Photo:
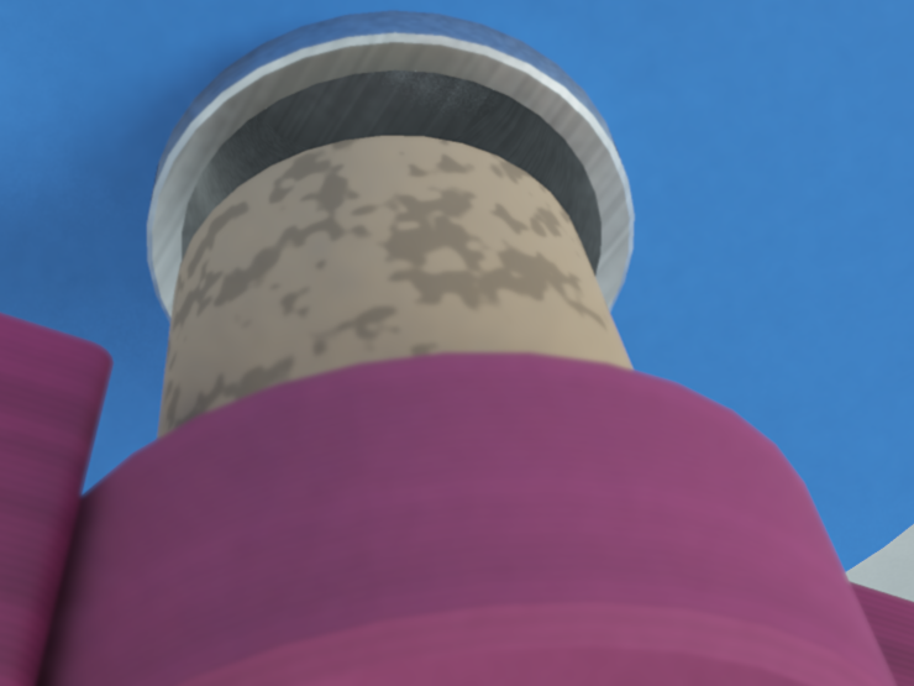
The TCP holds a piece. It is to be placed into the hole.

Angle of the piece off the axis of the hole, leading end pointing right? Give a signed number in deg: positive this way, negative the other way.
-3
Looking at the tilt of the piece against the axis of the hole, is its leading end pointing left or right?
Left
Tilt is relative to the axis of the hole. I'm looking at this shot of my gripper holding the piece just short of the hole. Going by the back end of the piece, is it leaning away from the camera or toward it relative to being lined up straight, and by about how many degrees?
Away from the camera, 4°
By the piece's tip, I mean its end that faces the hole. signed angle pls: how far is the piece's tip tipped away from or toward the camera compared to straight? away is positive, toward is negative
-4°
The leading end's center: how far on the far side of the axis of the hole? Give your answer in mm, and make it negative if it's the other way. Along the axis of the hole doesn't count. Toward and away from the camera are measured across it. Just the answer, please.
-0.5
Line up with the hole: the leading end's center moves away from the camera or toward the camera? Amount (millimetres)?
Away, 0.5 mm
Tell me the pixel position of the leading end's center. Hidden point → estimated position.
x=383, y=306
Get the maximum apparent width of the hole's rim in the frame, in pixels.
420 px
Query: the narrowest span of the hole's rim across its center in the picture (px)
339 px
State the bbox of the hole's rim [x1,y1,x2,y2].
[181, 71, 601, 411]
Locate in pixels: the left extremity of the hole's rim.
x=183, y=274
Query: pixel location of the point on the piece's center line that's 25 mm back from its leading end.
x=430, y=642
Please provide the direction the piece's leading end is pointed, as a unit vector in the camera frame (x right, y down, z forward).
[-0.12, -0.63, 0.77]
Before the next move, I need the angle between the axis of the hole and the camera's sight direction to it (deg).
36°
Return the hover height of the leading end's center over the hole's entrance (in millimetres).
6.0 mm
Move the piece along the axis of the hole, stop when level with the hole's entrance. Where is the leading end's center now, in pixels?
x=379, y=252
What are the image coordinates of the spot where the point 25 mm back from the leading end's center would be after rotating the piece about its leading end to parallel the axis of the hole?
x=405, y=623
